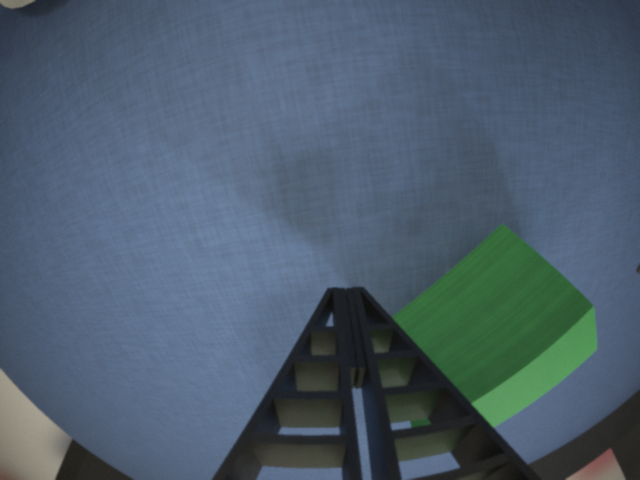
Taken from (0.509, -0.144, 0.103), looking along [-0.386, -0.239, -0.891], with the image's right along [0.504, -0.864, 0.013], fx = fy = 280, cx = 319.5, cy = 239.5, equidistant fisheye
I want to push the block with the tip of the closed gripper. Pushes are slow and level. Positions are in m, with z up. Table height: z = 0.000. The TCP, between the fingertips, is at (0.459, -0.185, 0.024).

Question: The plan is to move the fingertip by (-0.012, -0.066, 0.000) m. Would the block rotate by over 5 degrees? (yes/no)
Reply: yes
